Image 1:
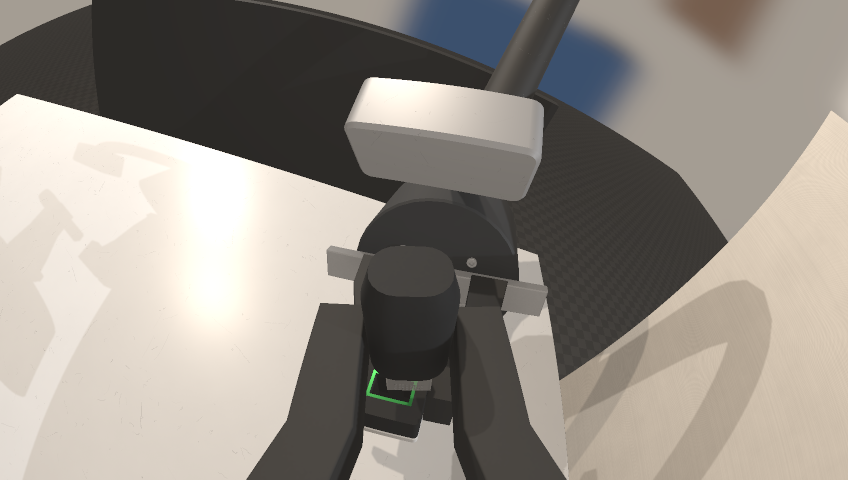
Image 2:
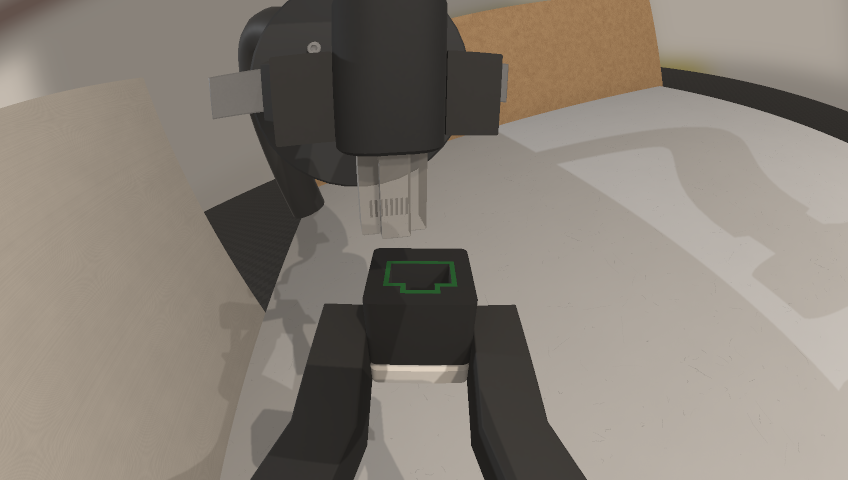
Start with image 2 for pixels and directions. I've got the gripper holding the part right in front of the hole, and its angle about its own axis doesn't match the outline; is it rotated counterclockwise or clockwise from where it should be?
It's rotated 13° counterclockwise from where it should be.

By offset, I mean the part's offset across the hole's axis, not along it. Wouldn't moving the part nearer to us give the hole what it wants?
Yes

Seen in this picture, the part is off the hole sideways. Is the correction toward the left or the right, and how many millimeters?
Toward the right, 5.3 mm
